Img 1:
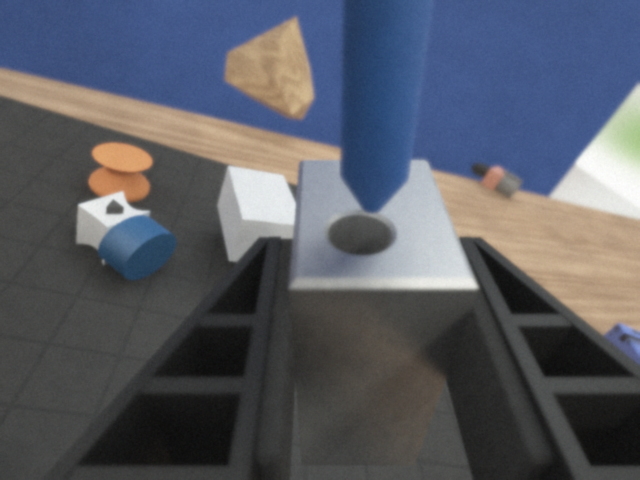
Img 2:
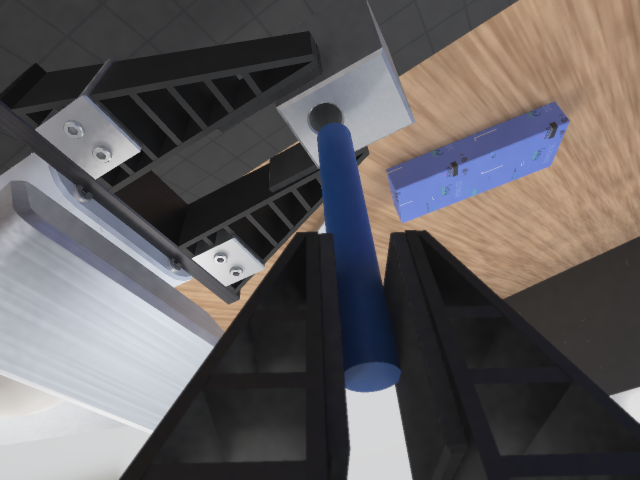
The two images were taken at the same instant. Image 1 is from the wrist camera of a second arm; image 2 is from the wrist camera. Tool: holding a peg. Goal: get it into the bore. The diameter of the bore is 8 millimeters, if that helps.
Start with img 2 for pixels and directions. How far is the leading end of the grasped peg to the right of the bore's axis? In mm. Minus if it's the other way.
1

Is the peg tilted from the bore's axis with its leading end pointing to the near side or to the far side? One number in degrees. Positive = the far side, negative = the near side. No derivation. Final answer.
2

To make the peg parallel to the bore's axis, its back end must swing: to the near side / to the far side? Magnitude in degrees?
far side, 2 deg

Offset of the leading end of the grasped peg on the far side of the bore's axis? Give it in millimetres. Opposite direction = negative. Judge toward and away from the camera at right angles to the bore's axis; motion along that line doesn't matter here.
1

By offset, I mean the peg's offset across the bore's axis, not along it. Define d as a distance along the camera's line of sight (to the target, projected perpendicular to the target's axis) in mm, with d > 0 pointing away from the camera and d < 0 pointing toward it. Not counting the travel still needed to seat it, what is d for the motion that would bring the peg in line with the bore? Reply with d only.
-1

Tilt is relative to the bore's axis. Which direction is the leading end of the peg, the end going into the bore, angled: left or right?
left

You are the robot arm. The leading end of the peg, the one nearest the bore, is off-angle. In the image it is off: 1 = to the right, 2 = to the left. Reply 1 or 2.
2
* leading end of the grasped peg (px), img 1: (371, 207)
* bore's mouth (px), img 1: (360, 231)
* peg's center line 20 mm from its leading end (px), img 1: (385, 24)
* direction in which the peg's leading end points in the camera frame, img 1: [0.01, 0.79, 0.62]
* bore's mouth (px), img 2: (325, 119)
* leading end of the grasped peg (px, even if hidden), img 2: (332, 128)
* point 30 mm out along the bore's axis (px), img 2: (332, 201)
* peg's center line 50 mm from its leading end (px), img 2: (358, 295)
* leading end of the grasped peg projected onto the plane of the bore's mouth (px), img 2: (331, 121)
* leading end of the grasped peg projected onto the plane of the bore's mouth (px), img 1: (369, 226)

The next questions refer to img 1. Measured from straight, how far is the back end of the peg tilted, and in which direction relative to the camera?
2°, away from the camera

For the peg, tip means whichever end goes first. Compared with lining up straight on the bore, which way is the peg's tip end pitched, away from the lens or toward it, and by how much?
Toward the lens, 2°
